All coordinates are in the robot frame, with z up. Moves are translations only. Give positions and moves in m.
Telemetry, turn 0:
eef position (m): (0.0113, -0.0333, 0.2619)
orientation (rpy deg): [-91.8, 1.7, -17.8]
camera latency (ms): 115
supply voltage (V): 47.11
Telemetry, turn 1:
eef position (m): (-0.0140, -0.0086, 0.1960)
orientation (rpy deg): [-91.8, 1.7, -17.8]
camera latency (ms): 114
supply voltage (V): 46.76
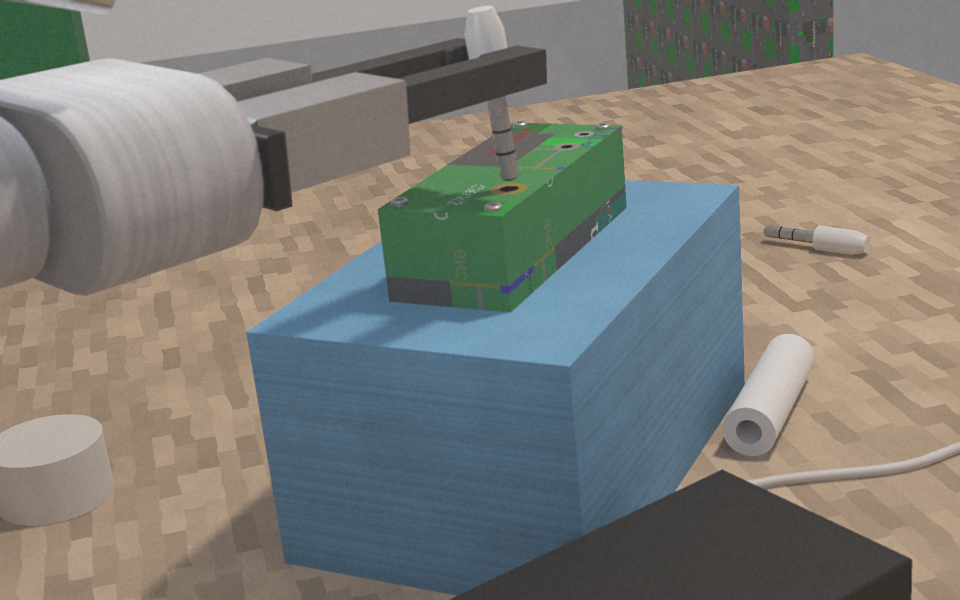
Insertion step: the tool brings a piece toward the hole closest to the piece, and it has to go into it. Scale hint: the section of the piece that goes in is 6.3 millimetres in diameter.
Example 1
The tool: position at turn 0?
(0.0113, -0.0333, 0.2619)
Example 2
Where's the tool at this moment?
(-0.0140, -0.0086, 0.1960)
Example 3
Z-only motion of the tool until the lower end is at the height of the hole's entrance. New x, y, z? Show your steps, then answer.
Now at (-0.0140, -0.0086, 0.1960)
Move by (0.0000, 0.0000, -0.0036)
x: -0.0140 + 0.0000 = -0.0140
y: -0.0086 + 0.0000 = -0.0086
z: 0.1960 - 0.0036 = 0.1924
=> (-0.0140, -0.0086, 0.1924)
